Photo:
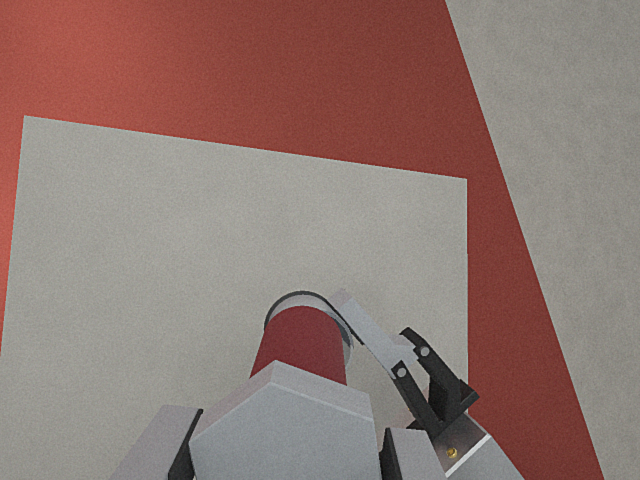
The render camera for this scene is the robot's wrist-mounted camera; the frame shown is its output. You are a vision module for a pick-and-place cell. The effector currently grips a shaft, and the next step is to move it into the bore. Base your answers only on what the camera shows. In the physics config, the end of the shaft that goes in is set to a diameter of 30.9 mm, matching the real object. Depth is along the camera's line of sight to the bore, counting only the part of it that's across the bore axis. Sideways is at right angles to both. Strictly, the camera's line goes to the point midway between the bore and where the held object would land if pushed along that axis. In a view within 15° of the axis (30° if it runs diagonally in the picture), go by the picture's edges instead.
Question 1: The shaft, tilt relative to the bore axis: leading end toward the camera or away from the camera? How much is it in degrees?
toward, 2°

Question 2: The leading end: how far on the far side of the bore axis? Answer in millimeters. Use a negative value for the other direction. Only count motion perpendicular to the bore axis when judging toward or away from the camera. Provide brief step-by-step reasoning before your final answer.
Leading end at (302, 341), bore at (313, 350)
Gap along the axis ≈ 7.6 mm
Pushed straight in, it lands at (299, 335)
Its miss has a component of 19.6 px toward the camera
Scale that way ≈ 2.35 px/mm
Offset = 19.6 / 2.35 = 8.3 mm
=> -8.3

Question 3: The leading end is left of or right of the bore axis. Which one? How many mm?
left, 2.3 mm

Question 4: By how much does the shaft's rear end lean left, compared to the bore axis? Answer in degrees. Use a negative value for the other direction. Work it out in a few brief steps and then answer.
Leading end at (302, 341)
50 mm back along its center line: (294, 417)
If it were straight, that would be at (328, 393)
The difference has a component of 41.5 px left
At about 3.64 px/mm, that's 41.5 / 3.64 = 11.4 mm
Its rear end leans asin(11.4 / 50) = 13° that way, so its leading end points right
=> +13

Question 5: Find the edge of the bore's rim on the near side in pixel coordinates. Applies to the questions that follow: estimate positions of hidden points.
(297, 318)

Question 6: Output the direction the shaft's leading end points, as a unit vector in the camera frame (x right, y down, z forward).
[0.01, -0.21, 0.98]
